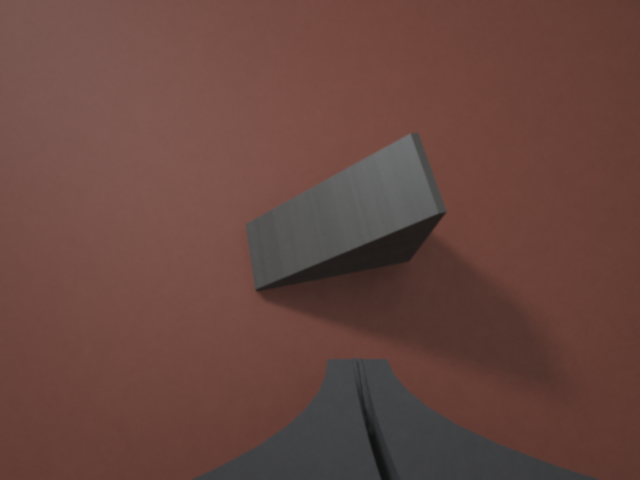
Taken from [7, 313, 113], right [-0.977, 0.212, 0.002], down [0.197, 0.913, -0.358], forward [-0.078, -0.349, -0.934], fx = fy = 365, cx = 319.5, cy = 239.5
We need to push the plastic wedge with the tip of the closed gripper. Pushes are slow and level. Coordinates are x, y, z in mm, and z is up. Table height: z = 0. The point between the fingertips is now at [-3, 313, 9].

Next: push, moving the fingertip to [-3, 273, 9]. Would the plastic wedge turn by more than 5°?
Yes

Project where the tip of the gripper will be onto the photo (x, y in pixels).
[324, 235]

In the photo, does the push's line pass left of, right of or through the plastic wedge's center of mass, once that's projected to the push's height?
Left of it
